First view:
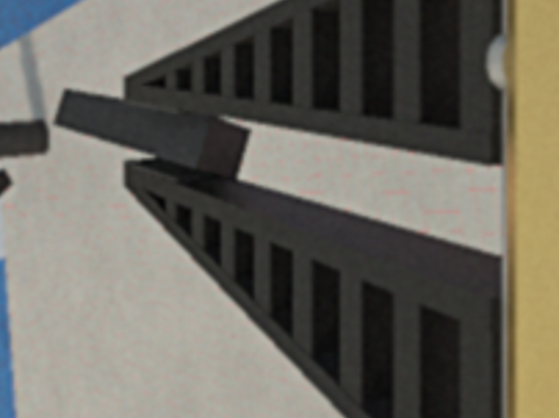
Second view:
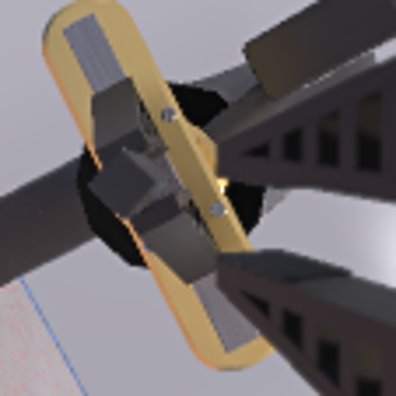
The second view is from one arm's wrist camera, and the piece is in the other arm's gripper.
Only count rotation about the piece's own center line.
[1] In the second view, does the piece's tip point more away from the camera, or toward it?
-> toward
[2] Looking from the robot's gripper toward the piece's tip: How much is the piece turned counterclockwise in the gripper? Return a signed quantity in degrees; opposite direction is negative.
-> -20
